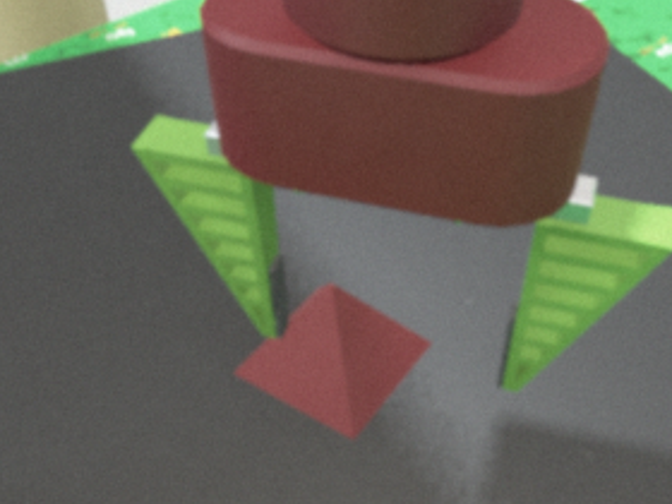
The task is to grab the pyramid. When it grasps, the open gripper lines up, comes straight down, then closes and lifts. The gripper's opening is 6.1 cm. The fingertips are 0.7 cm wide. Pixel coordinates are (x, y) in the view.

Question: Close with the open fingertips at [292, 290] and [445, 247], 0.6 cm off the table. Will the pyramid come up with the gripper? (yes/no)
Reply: no
